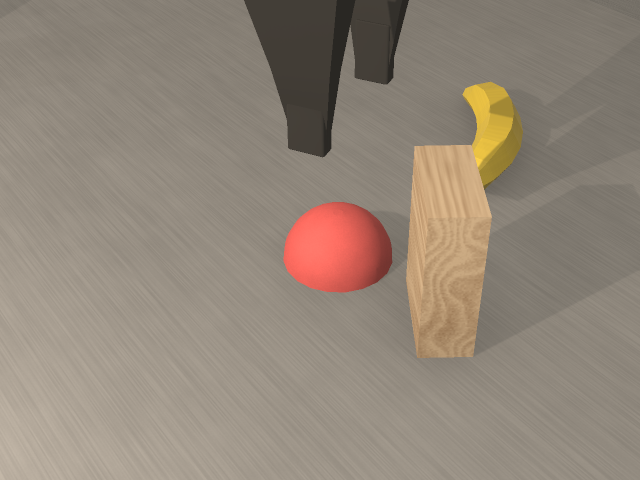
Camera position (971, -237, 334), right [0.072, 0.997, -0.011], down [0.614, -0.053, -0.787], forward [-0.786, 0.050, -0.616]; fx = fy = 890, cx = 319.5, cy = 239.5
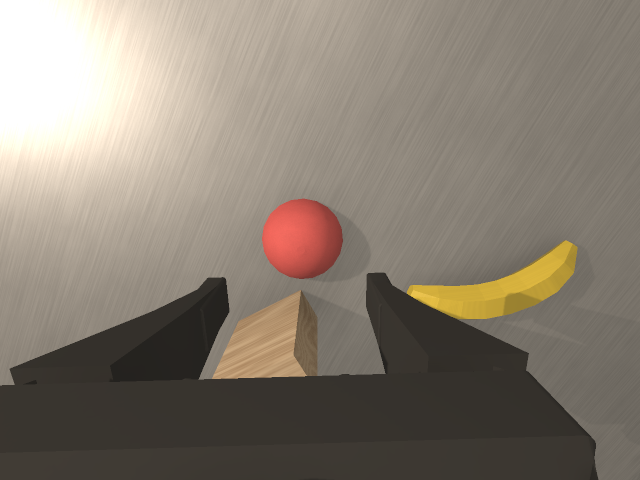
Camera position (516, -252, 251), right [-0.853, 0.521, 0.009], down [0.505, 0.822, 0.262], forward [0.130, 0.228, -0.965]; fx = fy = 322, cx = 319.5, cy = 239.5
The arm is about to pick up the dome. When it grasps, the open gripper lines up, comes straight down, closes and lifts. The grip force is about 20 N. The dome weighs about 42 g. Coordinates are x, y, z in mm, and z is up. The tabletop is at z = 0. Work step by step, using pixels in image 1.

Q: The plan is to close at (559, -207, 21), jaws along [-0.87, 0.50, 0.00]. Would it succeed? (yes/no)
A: Open fingertips: (300, 261) and (352, 194)
Their height above the table: 21 mm
Way in: clear.
The fingers overlap it by 12 mm from their tips.
They meet a corner or a slope.
That's too steep for friction to hold.
Answer: no
